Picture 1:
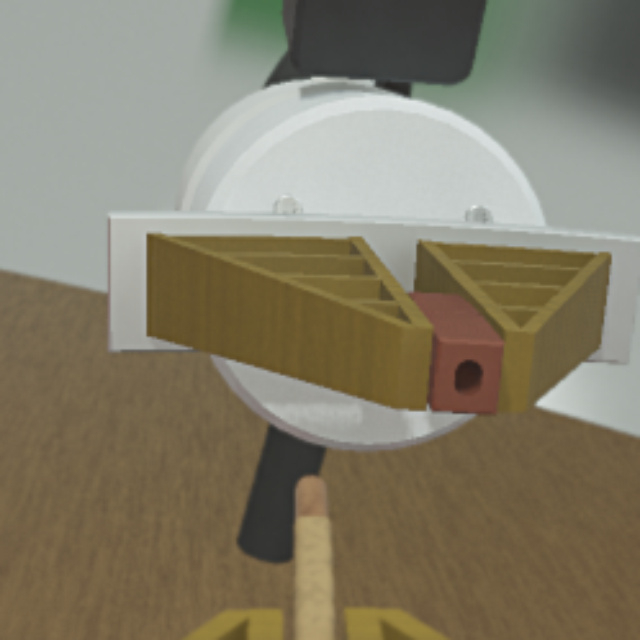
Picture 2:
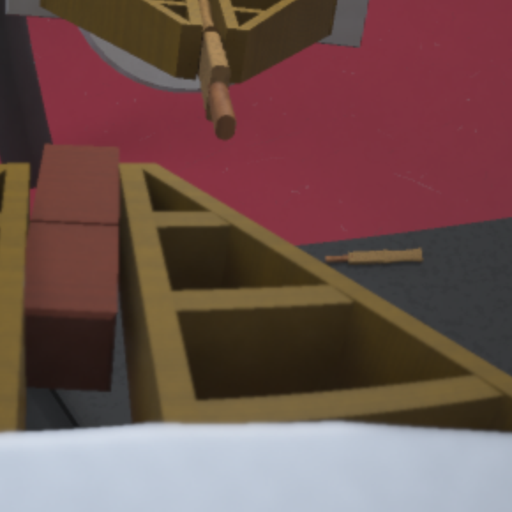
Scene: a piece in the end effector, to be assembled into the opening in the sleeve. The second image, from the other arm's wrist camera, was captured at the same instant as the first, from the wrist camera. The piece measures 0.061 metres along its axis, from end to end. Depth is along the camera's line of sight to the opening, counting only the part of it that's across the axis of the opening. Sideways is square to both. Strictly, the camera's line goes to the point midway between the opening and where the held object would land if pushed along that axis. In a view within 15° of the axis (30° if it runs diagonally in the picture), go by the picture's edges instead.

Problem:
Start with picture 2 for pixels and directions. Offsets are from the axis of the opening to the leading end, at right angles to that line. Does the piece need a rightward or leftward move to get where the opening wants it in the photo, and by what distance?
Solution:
Leftward, 20 mm

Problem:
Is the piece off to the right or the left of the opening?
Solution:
It's off to the right.

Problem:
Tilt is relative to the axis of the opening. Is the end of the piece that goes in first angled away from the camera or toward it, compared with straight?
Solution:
toward

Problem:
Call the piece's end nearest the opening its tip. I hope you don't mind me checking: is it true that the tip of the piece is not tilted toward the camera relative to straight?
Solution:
No

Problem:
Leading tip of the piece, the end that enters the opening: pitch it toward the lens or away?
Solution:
Away

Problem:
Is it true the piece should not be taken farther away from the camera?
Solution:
Yes

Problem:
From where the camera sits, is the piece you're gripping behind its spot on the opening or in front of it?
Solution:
Behind

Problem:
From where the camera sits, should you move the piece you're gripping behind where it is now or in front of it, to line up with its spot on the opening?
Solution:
In front

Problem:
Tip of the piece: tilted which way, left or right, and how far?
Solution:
2° to the left
